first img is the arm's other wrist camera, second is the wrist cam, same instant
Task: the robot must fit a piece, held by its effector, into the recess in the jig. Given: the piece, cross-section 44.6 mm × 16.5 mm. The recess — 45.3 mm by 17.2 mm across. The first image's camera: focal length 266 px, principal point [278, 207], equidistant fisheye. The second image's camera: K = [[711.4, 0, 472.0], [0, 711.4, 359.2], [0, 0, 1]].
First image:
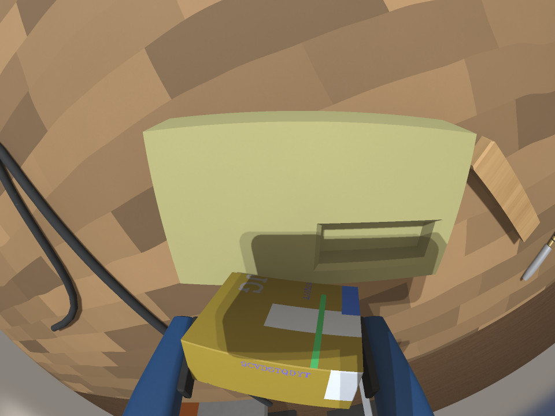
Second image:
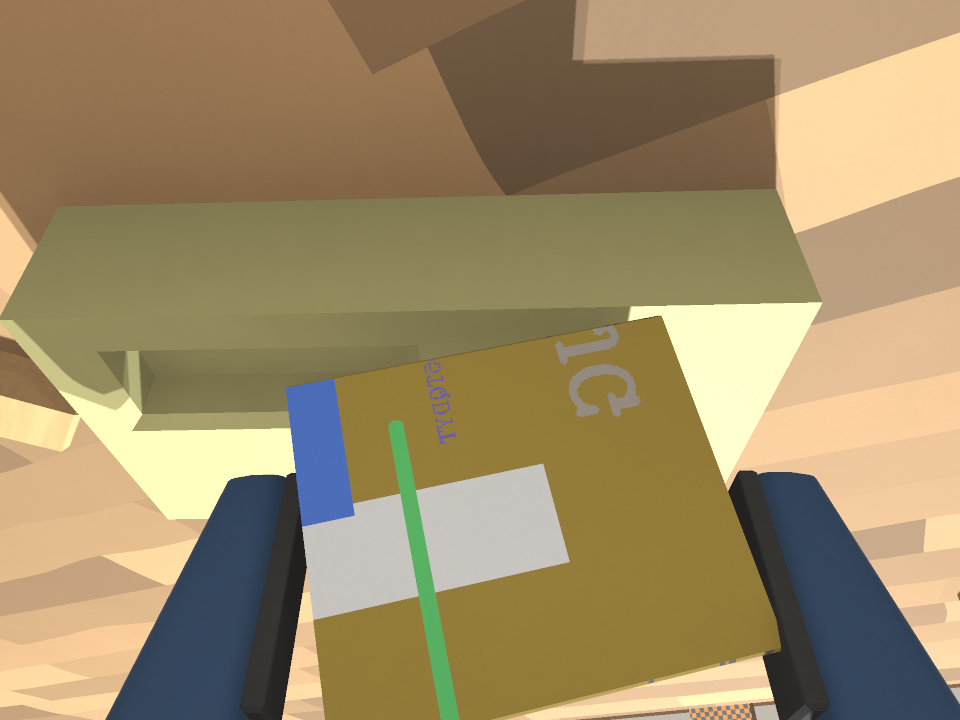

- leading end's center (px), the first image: [292, 299]
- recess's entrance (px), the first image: [380, 246]
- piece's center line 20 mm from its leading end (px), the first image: [280, 336]
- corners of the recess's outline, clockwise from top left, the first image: [322, 228], [437, 224], [426, 259], [319, 267]
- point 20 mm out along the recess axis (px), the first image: [399, 283]
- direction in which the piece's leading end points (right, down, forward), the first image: [0.21, -0.26, 0.94]
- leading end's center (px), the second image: [476, 377]
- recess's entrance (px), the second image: [263, 391]
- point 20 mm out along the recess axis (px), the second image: [237, 512]
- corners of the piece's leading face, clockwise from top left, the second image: [285, 385], [660, 313], [630, 370], [312, 433]
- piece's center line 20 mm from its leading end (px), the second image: [514, 533]
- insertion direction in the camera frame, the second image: [0.00, -0.79, 0.61]
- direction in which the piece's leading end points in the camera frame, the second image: [-0.22, -0.89, 0.41]
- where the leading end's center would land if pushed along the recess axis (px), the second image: [476, 320]
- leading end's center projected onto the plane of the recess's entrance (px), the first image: [291, 281]
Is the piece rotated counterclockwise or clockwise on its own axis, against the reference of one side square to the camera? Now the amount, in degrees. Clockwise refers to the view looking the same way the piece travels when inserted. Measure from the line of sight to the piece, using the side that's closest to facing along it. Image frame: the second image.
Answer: 7° clockwise
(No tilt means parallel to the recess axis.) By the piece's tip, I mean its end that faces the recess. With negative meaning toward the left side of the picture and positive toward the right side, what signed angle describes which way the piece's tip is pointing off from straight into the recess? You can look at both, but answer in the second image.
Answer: -14°
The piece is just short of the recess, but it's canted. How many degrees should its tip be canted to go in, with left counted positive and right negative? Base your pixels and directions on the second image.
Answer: -14°
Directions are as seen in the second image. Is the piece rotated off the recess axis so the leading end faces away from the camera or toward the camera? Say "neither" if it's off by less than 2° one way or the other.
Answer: toward
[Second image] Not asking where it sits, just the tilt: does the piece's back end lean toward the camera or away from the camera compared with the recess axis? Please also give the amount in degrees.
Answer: 10° away
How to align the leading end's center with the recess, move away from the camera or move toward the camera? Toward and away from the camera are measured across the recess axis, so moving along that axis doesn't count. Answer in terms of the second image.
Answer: away
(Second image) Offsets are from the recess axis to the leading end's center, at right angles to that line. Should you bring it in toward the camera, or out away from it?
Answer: Out away from it
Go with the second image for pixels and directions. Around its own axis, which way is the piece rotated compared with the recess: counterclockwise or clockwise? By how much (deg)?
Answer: 1° clockwise
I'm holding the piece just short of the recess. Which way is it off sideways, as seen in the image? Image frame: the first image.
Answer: Left.
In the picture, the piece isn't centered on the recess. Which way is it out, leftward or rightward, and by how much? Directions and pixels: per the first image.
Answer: Leftward, 36.1 mm
